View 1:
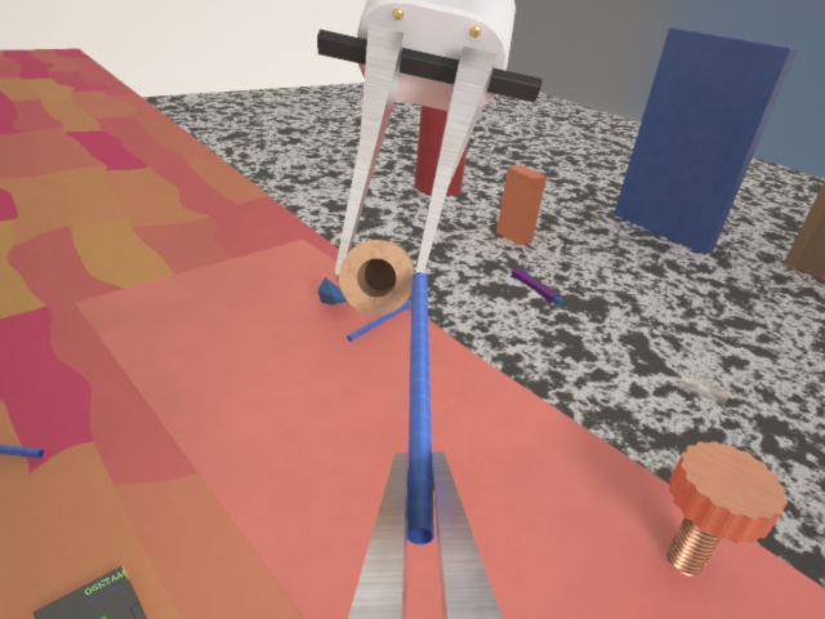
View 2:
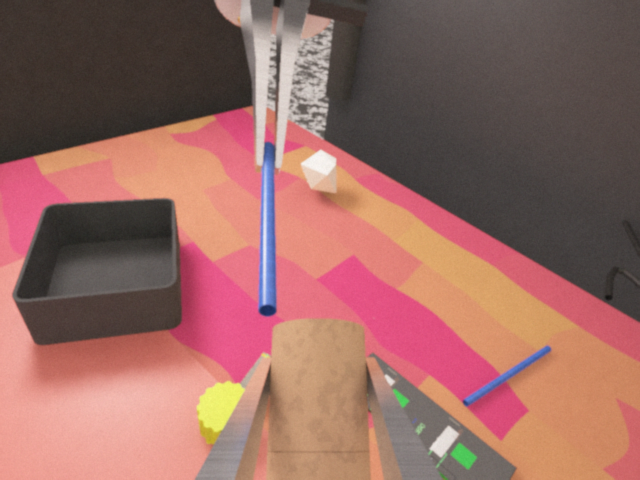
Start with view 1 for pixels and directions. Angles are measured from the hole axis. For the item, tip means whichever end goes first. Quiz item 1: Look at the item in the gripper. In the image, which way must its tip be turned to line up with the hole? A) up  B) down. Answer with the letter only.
B
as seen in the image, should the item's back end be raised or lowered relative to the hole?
it should be raised.
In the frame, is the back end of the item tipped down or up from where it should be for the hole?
down
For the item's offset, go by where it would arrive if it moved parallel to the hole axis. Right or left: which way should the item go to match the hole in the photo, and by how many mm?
Left, 14.7 mm
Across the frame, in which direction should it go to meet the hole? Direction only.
left
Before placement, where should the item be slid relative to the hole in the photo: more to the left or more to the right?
It should be slid more to the left.
